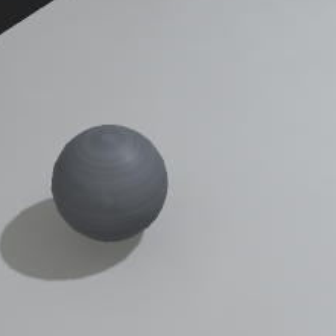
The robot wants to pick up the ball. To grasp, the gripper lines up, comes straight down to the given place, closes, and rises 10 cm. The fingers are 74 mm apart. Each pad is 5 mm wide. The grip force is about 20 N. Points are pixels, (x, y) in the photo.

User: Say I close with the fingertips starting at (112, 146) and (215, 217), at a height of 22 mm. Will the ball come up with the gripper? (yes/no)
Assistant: no
